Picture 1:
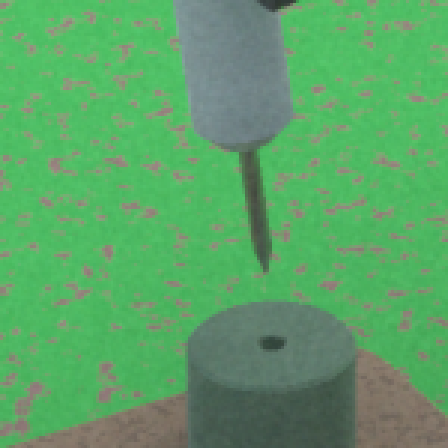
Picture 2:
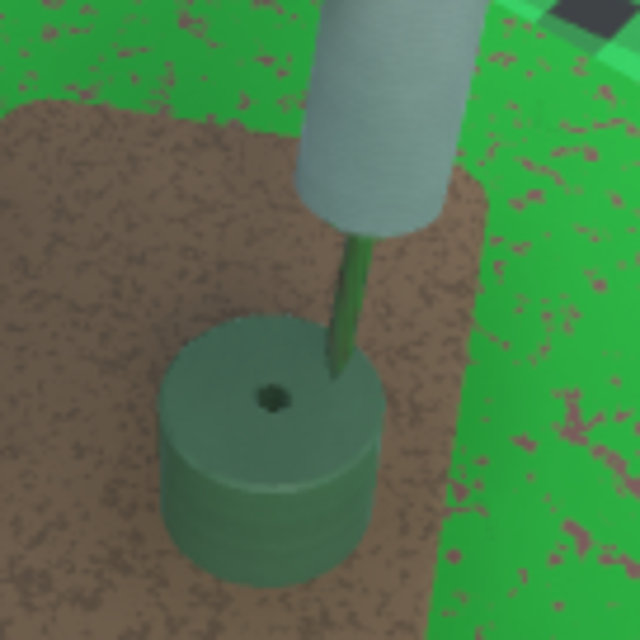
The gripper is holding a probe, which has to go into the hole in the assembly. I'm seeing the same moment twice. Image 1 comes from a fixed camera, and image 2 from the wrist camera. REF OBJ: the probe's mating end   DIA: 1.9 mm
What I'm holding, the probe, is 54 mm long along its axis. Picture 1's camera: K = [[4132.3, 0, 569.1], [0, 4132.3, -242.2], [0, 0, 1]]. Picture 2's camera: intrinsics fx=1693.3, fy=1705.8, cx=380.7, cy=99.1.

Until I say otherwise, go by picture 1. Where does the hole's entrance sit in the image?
(271, 342)

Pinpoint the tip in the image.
(266, 273)

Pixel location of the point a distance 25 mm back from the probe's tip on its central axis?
(230, 36)

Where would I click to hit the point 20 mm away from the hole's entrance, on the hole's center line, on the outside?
(270, 153)

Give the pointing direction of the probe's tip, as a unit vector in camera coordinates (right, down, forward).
[0.10, 0.91, 0.41]

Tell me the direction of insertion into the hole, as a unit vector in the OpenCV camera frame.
[-0.02, 0.92, 0.40]

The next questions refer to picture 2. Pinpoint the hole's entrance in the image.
(272, 396)

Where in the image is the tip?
(333, 381)

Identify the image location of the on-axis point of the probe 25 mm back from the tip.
(391, 71)

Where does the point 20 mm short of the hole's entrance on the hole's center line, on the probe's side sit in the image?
(285, 185)

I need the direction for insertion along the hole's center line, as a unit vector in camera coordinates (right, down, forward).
[-0.08, 0.76, 0.64]

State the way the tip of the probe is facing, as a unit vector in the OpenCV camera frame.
[-0.15, 0.81, 0.56]

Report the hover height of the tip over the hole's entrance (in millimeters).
4.7 mm

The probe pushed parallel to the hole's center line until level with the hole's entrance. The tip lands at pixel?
(328, 426)

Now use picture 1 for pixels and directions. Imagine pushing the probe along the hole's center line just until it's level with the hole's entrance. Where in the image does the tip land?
(266, 316)

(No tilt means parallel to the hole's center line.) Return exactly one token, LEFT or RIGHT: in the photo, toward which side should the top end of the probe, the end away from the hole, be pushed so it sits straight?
RIGHT

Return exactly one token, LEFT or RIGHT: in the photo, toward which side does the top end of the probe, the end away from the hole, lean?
LEFT

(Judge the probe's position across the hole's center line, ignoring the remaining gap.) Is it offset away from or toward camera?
Away

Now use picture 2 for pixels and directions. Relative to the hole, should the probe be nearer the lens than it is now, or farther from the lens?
Farther

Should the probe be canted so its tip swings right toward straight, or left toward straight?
Right

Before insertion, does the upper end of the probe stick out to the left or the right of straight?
right
